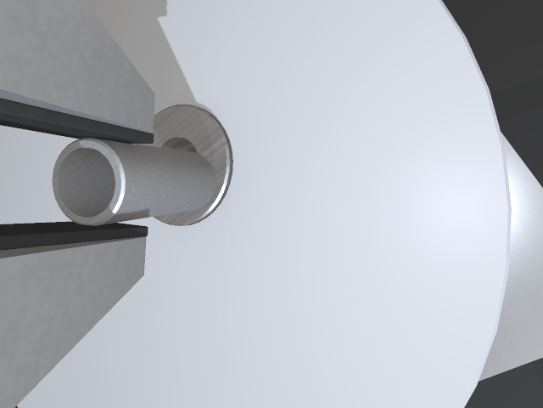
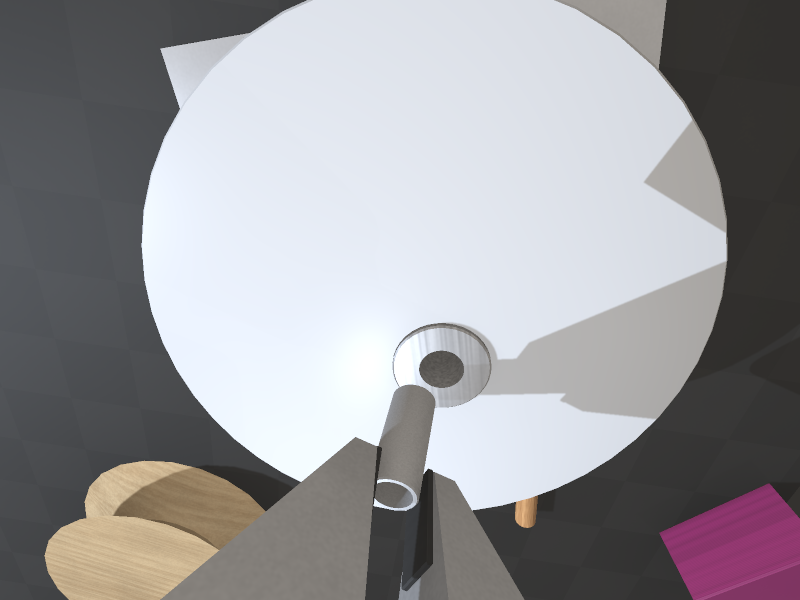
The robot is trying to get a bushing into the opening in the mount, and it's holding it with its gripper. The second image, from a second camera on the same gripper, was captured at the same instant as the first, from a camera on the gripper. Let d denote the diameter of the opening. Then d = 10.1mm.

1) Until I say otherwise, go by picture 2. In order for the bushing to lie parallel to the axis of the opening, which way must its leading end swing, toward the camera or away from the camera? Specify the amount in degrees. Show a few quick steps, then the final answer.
If it were straight, the bushing would be seen about 39° from end-on
It's seen about 46° from end-on
Its back end leans 46 - 39 = 7° away from the camera, so its leading end points toward the camera
=> Away, 7°

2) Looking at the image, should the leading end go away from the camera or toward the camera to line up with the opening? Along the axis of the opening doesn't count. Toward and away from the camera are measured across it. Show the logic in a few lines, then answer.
Picture 2: leading end at [414, 400], opening at [441, 369]
Picture 1: leading end at [189, 181], opening at [176, 164]
Let g be the gap along the axis, d the offset away from picture 2's camera, and s the offset to the right in picture 2
s ≈ -5.9 mm
In picture 2 it looks 6.6 mm out along the axis: 0.57 g + 0.82 d + 0.04 s = 6.6
In picture 1 it looks -2.3 mm out along the axis: 0.63 g - 0.65 d + 0.42 s = -2.3
Solving: g = 5.2 mm, d = 4.7 mm
=> Toward
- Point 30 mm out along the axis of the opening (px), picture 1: [5, 140]
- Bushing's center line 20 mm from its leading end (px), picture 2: [395, 480]
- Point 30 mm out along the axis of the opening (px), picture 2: [444, 476]
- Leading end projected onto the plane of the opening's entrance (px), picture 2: [415, 386]
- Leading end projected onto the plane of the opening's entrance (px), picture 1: [207, 182]

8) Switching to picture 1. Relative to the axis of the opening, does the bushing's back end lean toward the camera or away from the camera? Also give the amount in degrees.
Toward, 9°

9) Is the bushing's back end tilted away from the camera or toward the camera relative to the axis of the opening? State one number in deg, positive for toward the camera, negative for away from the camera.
9

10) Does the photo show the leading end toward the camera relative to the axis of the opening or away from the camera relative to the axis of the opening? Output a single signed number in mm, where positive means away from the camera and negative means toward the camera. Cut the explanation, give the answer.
-7.2

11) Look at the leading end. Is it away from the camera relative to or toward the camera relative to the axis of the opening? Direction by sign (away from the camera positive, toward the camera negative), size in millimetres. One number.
-7.2
